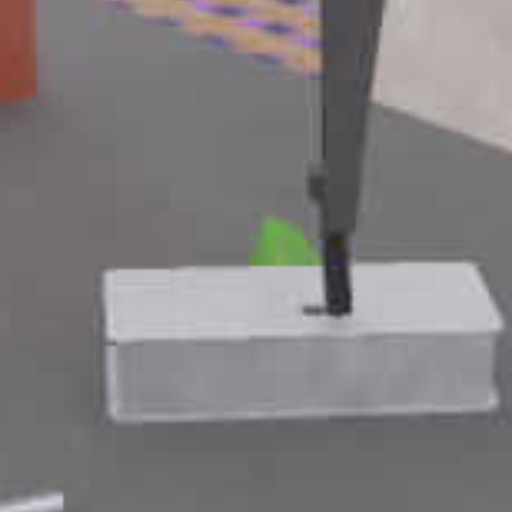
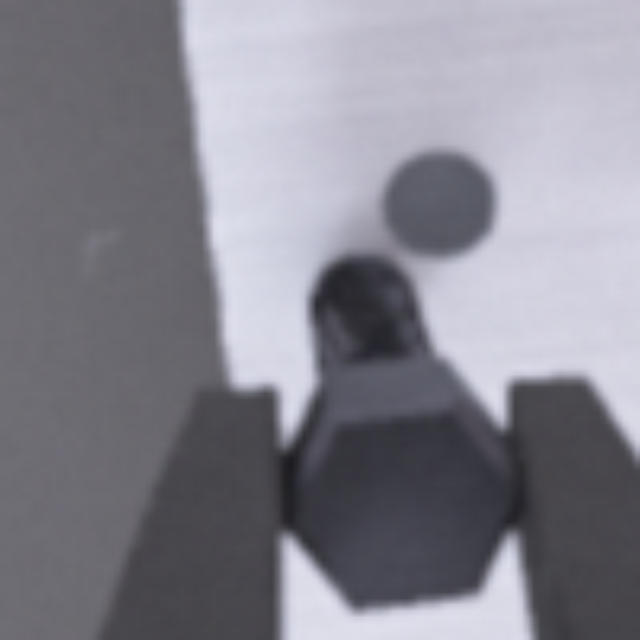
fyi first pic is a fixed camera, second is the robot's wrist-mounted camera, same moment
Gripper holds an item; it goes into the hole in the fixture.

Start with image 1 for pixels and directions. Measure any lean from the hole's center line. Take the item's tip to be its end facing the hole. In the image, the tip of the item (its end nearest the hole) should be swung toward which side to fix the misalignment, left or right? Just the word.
left
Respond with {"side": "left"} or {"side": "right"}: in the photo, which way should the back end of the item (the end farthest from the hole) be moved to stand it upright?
{"side": "right"}
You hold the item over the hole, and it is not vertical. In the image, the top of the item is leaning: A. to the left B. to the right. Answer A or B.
A
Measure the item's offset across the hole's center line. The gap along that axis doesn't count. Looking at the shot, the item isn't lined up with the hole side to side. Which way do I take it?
Left
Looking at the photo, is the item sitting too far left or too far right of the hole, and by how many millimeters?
Too far right, 8.5 mm
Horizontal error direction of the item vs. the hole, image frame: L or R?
R
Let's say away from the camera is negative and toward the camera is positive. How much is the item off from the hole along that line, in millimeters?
+6.8 mm
